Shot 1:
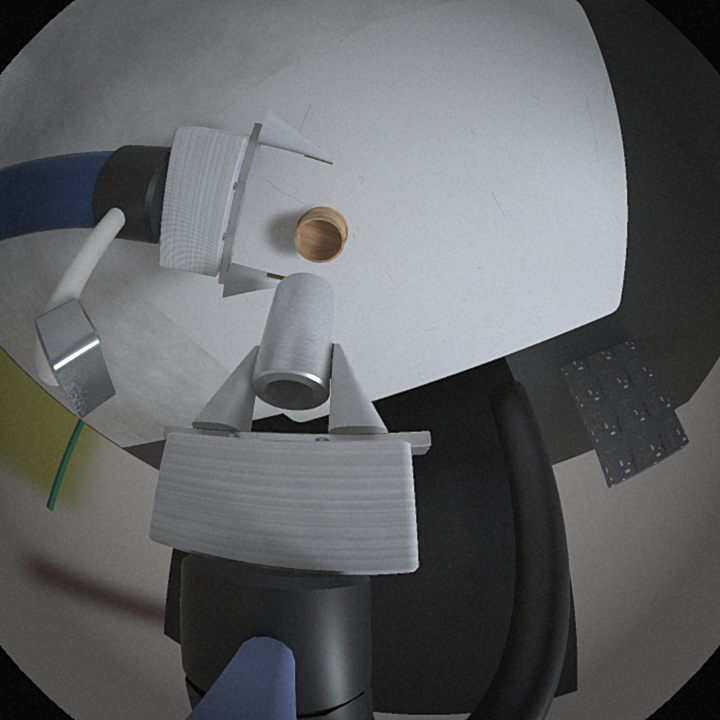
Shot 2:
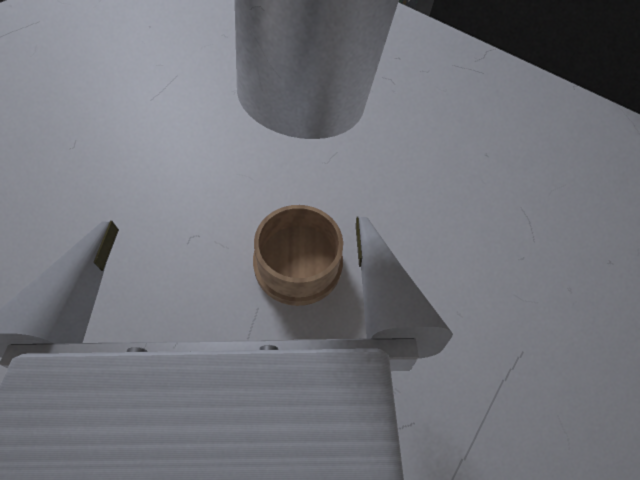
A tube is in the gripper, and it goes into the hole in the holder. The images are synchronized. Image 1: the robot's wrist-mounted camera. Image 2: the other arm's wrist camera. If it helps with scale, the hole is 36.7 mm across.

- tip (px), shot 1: (305, 297)
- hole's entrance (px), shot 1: (319, 240)
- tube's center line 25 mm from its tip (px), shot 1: (299, 329)
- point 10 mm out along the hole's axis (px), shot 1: (317, 246)
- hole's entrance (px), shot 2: (298, 241)
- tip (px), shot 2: (302, 93)
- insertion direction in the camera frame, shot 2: [-0.06, 0.50, 0.86]
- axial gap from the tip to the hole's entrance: 80.4 mm
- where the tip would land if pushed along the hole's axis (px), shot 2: (298, 240)
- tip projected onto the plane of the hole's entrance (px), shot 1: (320, 240)
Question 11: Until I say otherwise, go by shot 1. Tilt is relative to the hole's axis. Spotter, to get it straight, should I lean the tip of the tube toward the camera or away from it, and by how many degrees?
Away from the camera, 6°
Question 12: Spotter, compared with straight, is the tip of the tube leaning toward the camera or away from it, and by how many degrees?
Toward the camera, 6°
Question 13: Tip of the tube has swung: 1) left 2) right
1
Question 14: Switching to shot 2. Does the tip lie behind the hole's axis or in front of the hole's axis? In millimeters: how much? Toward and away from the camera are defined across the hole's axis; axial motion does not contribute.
behind, 0.4 mm
